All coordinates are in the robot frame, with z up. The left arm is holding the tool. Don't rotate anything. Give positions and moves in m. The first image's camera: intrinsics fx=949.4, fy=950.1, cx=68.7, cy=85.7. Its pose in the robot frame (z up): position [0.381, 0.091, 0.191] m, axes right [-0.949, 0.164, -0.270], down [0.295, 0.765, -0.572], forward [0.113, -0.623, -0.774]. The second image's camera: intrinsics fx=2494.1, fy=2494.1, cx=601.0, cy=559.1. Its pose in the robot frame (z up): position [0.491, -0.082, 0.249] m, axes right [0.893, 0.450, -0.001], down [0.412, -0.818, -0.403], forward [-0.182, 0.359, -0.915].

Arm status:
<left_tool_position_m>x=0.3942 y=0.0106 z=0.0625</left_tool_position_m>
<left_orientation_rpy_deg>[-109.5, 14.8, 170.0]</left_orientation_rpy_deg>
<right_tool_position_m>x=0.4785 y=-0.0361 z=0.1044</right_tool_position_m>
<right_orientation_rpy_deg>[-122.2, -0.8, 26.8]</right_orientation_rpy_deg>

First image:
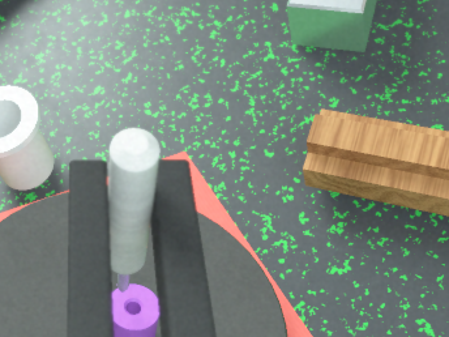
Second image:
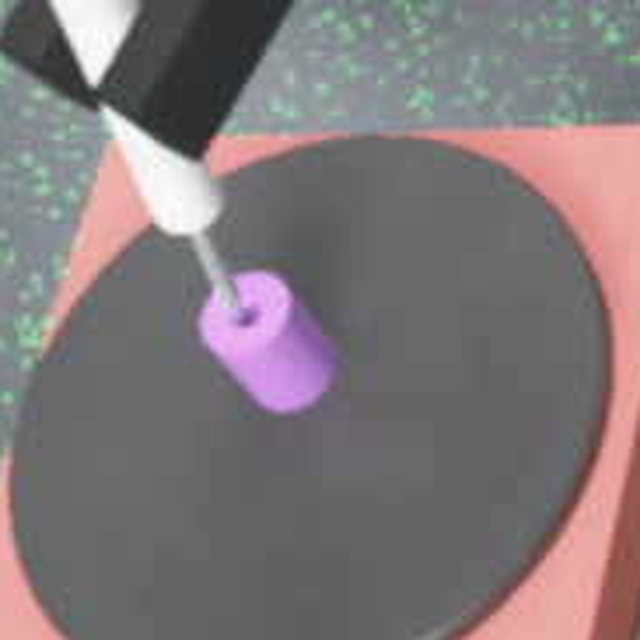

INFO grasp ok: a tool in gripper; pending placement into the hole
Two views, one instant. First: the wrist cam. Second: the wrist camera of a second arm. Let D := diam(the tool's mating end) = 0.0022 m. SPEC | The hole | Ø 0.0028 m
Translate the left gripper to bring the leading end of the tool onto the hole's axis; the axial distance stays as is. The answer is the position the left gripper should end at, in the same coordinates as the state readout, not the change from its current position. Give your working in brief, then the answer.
Now at x=0.3942 y=0.0106 z=0.0625
Move by x=-0.0019 y=0.0018 z=-0.0005
x: 0.3942 - 0.0019 = 0.3923
y: 0.0106 + 0.0018 = 0.0124
z: 0.0625 - 0.0005 = 0.0620
=> x=0.3923 y=0.0124 z=0.0620
